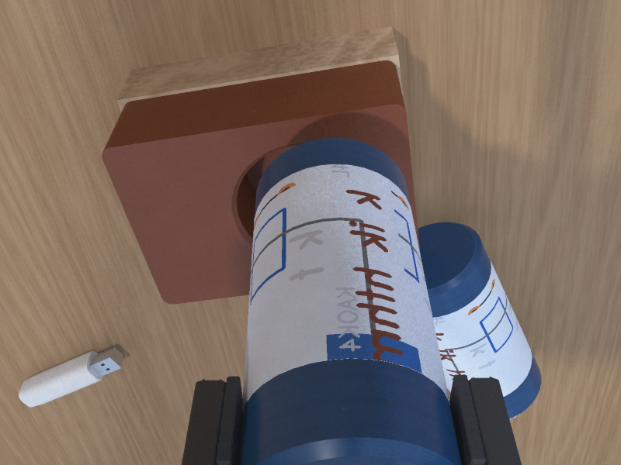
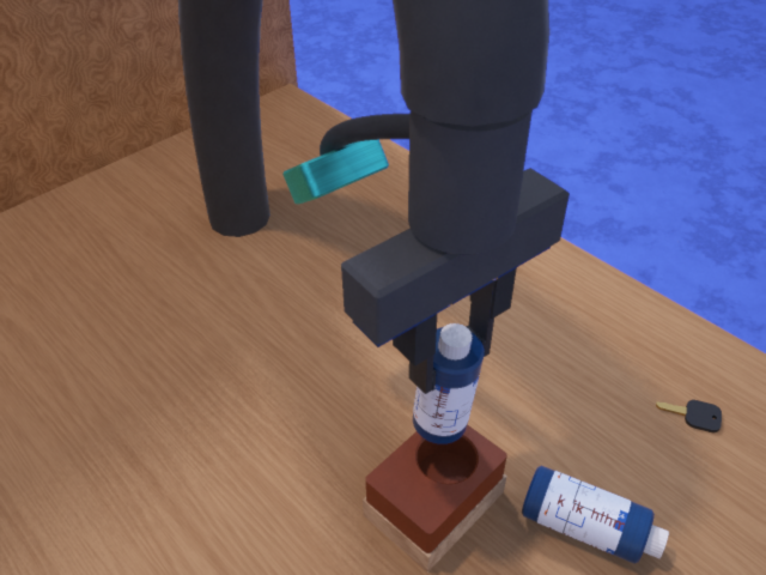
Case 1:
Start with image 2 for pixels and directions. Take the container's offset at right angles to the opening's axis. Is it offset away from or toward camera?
Away
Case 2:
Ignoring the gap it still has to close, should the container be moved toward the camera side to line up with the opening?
Yes
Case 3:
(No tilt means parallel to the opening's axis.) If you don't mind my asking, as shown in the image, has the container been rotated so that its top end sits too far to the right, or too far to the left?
Its top end sits 3.9° too far to the right.
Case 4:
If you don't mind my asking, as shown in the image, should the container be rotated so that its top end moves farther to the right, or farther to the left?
Its top end should move 3.9° farther to the left.
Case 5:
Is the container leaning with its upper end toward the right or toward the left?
Its upper end is leaning toward the right.
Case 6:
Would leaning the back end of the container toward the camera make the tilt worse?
Yes
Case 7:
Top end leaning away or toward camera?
toward
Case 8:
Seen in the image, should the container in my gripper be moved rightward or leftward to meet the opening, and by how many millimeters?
Rightward, 7.1 mm
